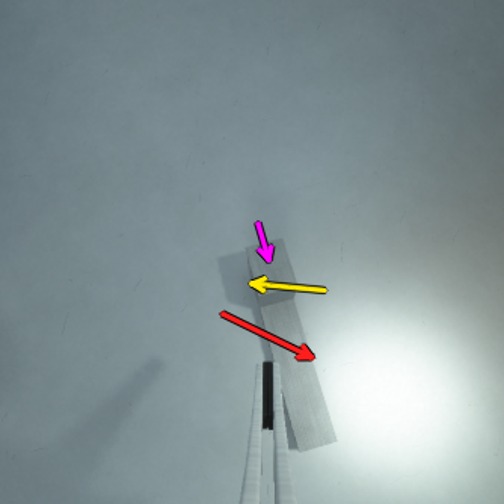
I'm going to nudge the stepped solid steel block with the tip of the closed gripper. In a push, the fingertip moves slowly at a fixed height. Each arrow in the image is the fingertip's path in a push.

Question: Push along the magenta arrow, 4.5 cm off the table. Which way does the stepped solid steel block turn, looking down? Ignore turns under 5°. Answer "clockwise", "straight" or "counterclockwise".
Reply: straight

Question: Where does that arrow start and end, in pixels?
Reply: From [258, 223] to [268, 259]
